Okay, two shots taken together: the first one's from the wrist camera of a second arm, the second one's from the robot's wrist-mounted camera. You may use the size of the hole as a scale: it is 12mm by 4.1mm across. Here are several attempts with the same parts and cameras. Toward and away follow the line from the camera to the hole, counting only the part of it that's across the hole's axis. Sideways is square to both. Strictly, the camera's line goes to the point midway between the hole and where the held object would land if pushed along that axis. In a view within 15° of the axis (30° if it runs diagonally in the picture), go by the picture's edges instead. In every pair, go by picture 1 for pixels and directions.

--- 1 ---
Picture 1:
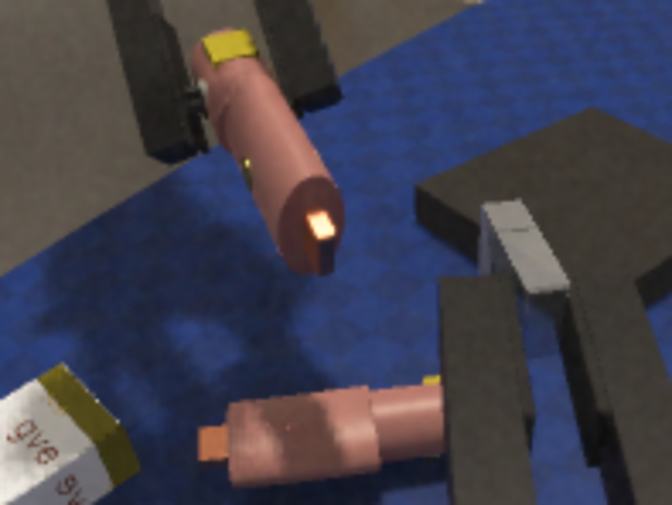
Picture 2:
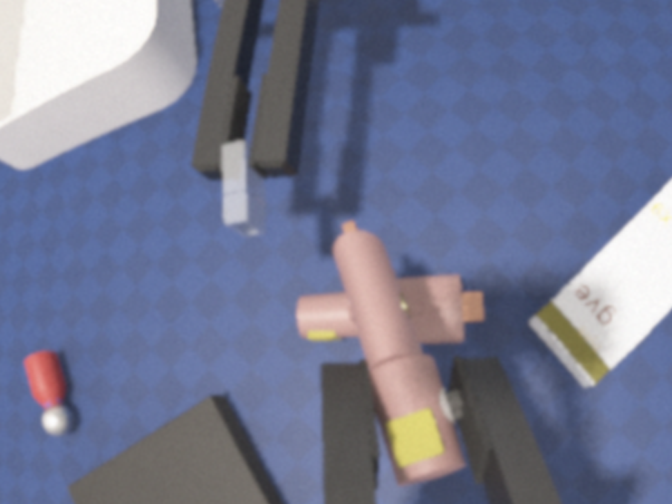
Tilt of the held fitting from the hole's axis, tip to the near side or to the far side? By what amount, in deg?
16° to the far side
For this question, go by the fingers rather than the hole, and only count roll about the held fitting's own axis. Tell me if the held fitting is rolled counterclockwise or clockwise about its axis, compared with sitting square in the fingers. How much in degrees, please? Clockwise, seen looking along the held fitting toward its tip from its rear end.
20° counterclockwise
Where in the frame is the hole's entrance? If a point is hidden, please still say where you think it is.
[499, 236]
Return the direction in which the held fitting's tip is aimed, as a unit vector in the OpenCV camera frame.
[0.43, 0.67, -0.61]

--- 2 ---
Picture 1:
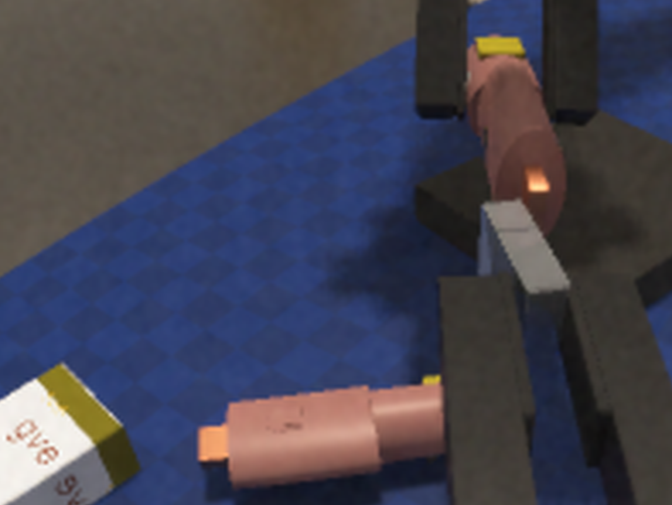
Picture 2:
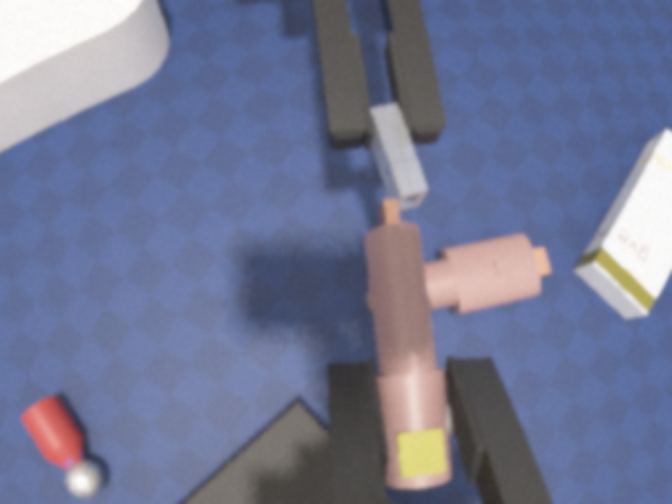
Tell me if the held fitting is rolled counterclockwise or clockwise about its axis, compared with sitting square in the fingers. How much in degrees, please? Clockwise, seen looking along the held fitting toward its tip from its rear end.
0°
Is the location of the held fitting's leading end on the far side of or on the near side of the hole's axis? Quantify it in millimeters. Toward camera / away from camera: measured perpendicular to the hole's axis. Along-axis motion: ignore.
0 mm
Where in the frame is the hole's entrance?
[499, 236]
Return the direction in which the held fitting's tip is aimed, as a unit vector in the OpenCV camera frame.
[0.02, 0.56, -0.83]

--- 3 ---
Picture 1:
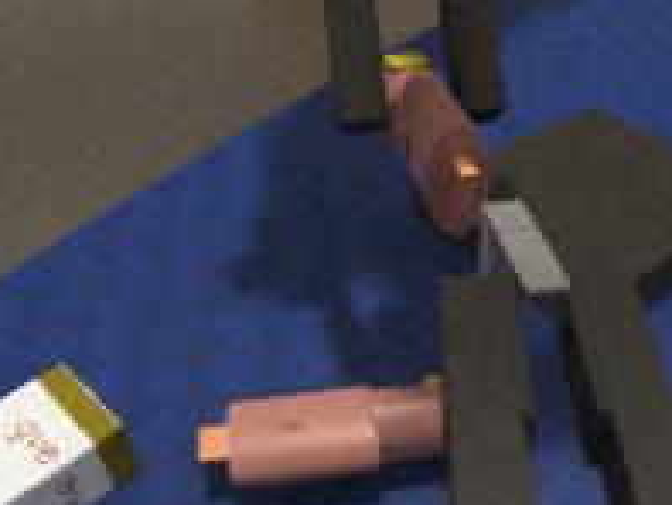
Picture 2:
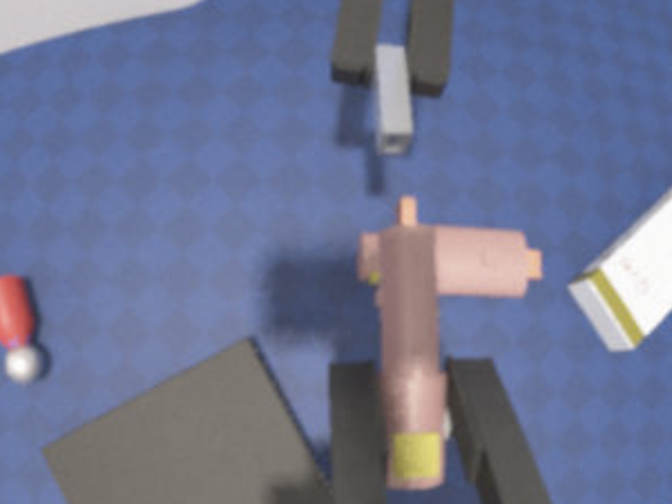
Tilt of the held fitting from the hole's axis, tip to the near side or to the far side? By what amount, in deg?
4° to the near side
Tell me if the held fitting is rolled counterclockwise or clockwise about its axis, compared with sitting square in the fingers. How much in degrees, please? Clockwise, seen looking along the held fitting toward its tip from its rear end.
0°
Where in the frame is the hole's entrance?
[499, 236]
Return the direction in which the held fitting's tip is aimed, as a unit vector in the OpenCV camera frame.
[0.19, 0.49, -0.85]

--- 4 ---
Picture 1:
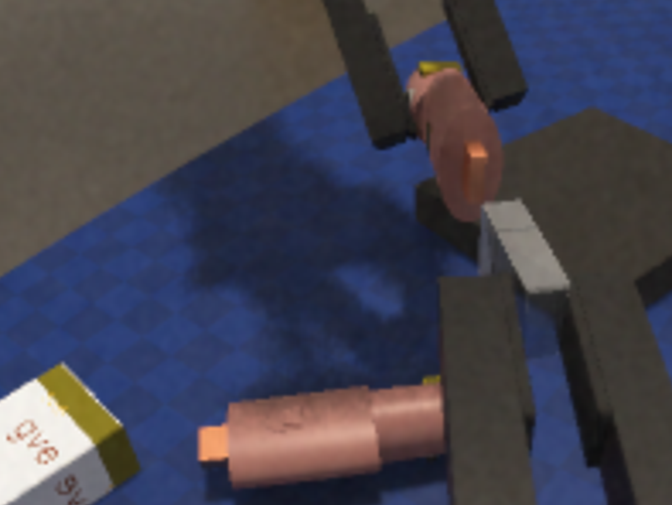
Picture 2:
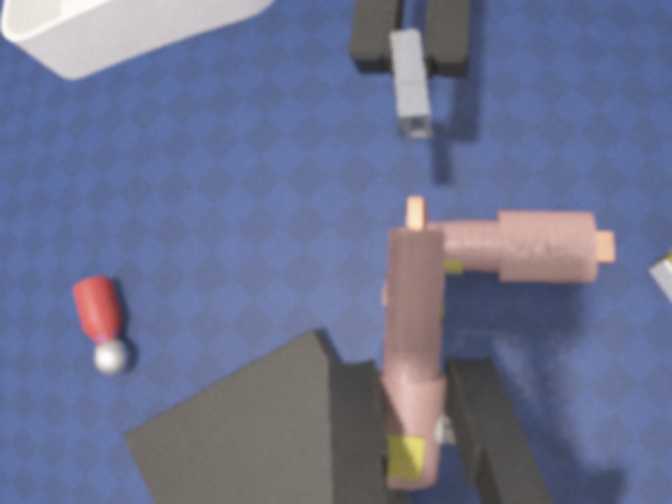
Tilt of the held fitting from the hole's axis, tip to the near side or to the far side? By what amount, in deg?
11° to the near side
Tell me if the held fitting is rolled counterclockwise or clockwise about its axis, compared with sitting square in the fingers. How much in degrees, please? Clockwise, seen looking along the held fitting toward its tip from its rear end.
18° counterclockwise
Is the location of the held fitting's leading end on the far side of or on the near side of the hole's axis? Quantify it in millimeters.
0 mm
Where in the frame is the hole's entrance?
[499, 236]
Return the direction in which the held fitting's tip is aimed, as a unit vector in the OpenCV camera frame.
[0.08, 0.42, -0.90]
